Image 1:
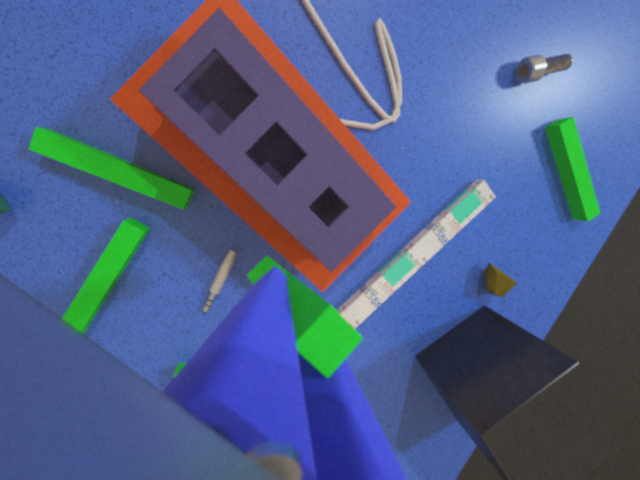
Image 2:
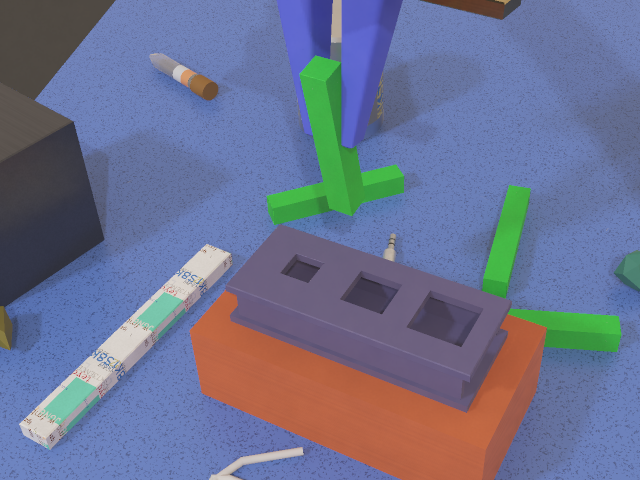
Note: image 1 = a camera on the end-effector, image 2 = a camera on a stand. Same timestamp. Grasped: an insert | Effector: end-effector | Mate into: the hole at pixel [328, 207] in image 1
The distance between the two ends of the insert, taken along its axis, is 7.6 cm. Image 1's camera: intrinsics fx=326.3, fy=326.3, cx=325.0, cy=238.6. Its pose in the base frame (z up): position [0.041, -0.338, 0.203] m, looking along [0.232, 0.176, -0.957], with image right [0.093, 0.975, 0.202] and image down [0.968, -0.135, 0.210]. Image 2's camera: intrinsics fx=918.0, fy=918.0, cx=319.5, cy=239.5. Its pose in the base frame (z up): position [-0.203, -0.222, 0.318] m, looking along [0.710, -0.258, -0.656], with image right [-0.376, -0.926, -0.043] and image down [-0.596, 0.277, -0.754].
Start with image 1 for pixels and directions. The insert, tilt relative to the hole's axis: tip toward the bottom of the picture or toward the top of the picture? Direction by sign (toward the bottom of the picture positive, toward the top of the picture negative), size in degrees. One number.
6
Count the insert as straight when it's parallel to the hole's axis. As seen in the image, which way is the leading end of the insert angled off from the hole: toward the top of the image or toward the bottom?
bottom
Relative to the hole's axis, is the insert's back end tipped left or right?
Right
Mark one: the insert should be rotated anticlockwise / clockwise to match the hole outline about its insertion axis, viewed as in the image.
anticlockwise
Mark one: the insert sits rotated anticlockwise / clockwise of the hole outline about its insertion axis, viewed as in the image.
clockwise
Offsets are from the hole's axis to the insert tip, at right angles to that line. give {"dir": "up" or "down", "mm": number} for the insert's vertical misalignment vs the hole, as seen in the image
{"dir": "down", "mm": 27.5}
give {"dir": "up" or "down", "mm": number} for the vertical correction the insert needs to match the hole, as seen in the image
{"dir": "up", "mm": 27.5}
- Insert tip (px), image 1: [266, 274]
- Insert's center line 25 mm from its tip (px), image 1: [278, 287]
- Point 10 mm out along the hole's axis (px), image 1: [334, 210]
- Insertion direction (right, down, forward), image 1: [-0.20, -0.21, 0.96]
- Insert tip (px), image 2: [347, 203]
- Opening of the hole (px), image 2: [302, 267]
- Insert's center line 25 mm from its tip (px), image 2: [339, 163]
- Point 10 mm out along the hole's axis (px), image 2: [300, 249]
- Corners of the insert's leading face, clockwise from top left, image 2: [342, 190], [365, 198], [352, 216], [329, 208]
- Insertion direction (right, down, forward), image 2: [0.04, 0.75, 0.66]
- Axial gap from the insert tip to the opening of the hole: 5.4 mm
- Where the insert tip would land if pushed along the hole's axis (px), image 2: [347, 212]
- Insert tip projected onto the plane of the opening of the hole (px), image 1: [265, 270]
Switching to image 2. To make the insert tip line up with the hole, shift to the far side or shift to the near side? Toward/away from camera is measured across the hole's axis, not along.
Near side
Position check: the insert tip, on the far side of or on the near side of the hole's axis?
Far side
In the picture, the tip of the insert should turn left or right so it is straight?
left
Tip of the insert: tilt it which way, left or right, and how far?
7° to the left
